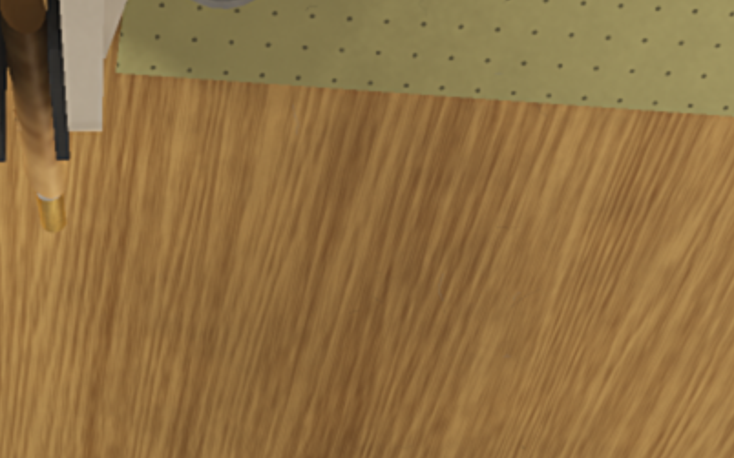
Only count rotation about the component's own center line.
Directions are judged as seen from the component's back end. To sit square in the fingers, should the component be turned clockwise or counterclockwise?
clockwise
